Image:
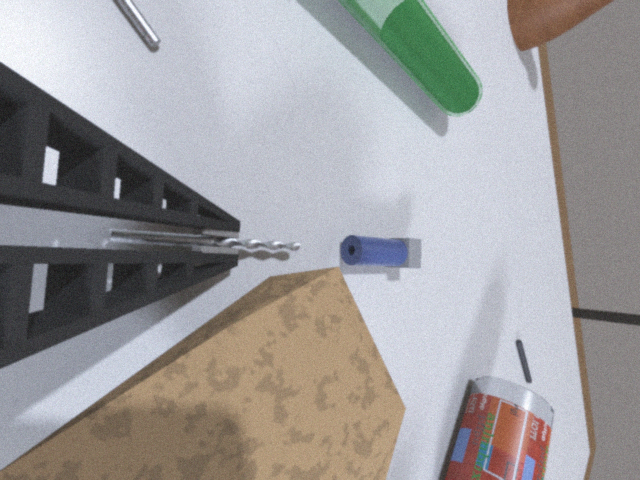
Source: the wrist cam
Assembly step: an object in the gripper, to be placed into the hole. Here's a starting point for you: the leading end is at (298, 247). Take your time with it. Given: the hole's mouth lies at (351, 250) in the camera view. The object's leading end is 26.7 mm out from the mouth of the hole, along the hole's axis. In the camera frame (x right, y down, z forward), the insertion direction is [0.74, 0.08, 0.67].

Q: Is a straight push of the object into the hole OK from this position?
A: Yes. It's lined up and straight, so push it straight in.
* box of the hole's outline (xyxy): [347, 244, 354, 255]
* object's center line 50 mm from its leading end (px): (138, 237)
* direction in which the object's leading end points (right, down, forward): [0.74, 0.08, 0.67]
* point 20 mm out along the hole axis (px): (313, 247)
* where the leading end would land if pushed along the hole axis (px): (350, 250)
